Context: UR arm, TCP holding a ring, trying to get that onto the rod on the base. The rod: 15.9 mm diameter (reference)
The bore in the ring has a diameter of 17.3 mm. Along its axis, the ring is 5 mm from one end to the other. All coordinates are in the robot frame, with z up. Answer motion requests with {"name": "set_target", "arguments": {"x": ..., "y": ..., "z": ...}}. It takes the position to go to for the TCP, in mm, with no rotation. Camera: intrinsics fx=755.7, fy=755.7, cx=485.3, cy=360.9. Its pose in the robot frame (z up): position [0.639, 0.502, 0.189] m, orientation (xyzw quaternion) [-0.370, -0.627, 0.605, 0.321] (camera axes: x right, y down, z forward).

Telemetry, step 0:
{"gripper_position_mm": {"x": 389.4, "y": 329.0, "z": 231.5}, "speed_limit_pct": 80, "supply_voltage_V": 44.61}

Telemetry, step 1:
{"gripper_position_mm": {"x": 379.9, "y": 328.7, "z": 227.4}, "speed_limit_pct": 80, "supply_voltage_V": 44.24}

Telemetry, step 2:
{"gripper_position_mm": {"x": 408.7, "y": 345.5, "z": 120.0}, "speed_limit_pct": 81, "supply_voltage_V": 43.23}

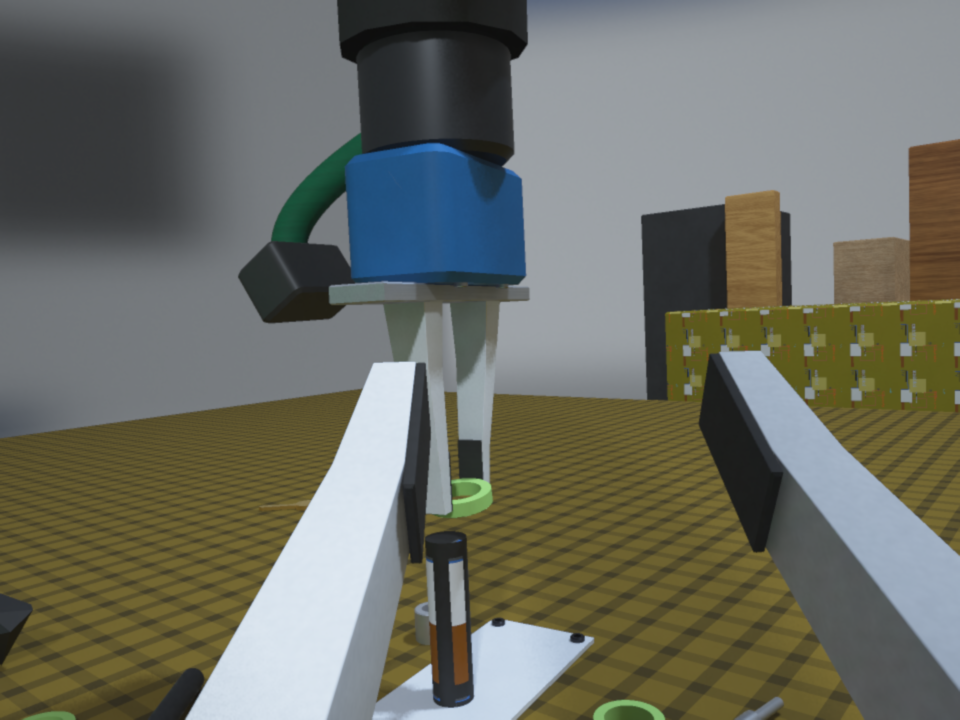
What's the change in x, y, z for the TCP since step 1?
{"x": 28.8, "y": 16.8, "z": -107.4}

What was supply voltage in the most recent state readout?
43.23 V
